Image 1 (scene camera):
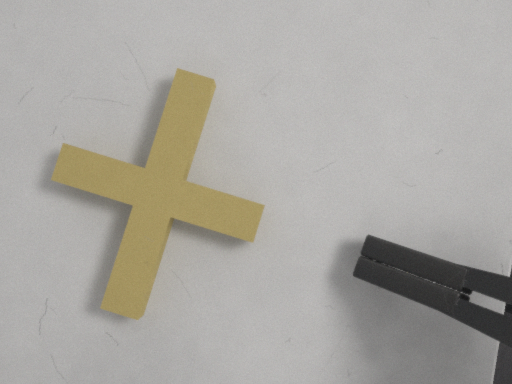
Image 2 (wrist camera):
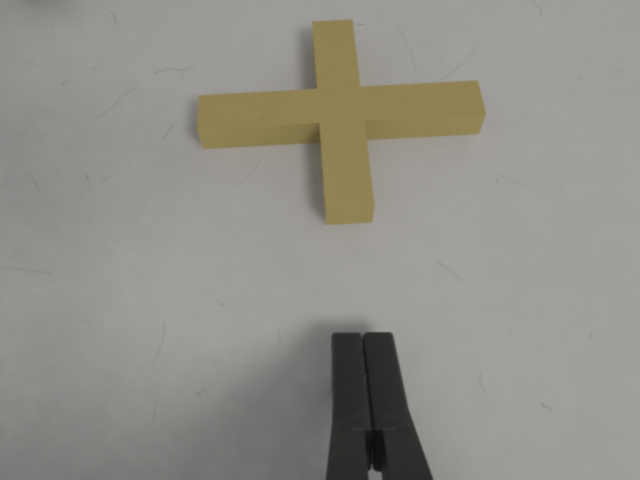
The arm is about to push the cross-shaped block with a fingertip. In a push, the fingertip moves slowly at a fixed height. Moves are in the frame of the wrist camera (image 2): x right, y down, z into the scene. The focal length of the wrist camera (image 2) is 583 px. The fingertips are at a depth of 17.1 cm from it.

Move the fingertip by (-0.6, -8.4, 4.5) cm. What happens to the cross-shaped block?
It slides along with almost no turn.
